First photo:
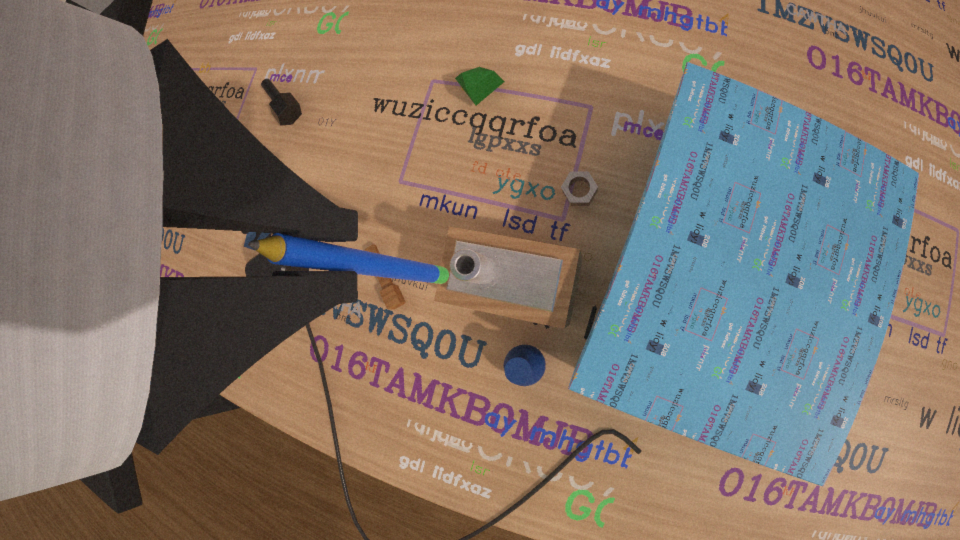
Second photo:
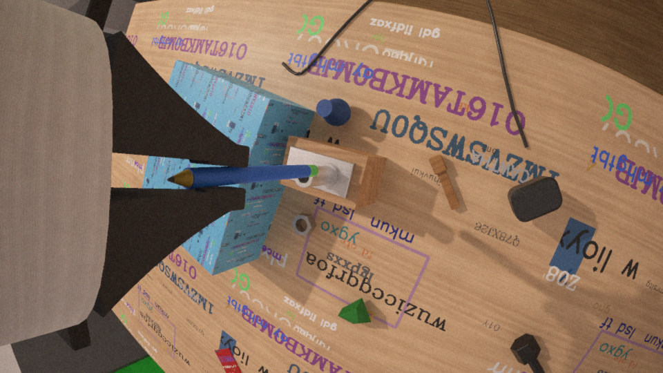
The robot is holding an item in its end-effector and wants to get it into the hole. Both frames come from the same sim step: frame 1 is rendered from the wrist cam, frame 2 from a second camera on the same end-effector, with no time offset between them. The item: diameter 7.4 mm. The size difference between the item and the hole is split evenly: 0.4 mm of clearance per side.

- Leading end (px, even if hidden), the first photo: [441, 275]
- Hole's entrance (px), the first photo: [464, 264]
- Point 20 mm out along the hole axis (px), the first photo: [450, 260]
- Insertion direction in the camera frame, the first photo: [0.25, 0.07, 0.97]
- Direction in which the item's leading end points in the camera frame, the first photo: [0.31, 0.07, 0.95]
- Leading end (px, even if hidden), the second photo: [313, 170]
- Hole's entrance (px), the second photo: [303, 176]
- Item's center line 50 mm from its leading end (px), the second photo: [268, 173]
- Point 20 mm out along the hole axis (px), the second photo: [285, 178]
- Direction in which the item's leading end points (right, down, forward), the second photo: [0.38, -0.07, 0.92]
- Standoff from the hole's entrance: 3 mm
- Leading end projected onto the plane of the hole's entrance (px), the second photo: [316, 170]
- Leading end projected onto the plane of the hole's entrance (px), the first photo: [444, 275]

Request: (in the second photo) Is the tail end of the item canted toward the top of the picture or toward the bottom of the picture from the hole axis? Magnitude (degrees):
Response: Down, 1°

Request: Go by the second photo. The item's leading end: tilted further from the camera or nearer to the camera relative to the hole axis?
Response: Further

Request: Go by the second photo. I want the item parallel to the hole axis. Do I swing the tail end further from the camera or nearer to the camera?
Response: Further

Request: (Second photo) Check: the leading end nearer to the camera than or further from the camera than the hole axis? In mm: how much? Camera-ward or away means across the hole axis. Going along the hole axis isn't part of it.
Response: Nearer, 10 mm

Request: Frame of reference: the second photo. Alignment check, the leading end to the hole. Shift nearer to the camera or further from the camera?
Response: Further
